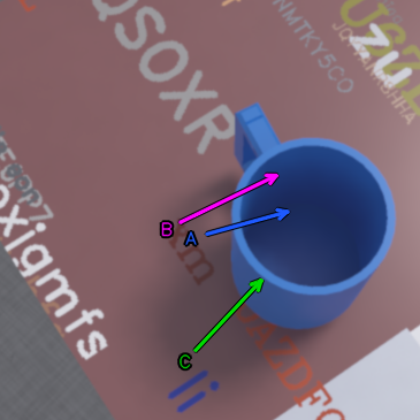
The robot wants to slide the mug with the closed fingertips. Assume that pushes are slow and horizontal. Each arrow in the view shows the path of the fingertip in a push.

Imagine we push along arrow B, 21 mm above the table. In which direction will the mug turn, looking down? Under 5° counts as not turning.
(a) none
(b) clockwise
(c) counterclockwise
b
